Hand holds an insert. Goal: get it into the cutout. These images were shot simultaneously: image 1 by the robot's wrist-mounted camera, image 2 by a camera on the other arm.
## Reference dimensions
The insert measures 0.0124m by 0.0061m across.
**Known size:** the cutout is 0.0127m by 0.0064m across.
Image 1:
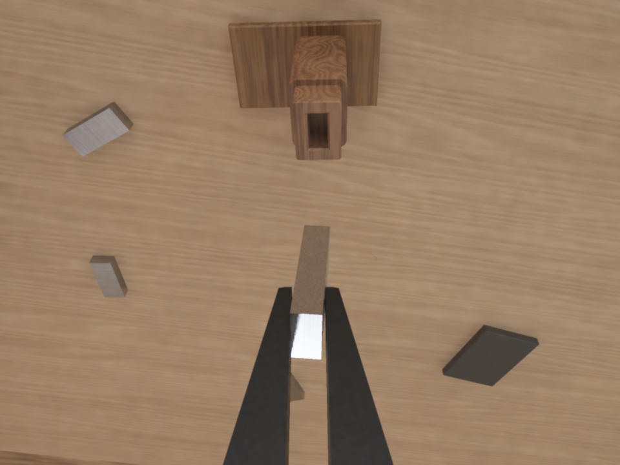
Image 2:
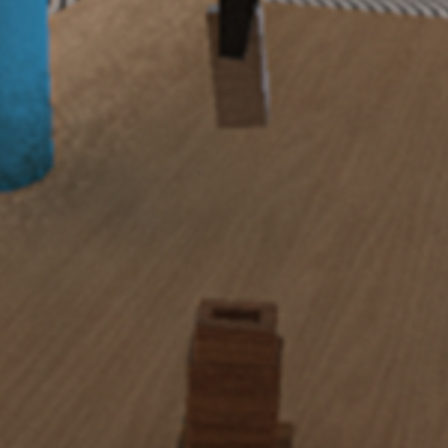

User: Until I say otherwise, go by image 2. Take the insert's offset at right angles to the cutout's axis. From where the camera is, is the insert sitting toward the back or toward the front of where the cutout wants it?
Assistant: back
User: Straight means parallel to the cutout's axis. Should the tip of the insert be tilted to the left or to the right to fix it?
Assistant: The tip should be tilted to the left.
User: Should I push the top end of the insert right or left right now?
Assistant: Right
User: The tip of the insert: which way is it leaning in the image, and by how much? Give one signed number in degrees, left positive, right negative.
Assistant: -6°
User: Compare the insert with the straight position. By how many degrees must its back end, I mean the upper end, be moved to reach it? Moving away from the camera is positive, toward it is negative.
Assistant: +2°
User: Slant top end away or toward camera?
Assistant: away
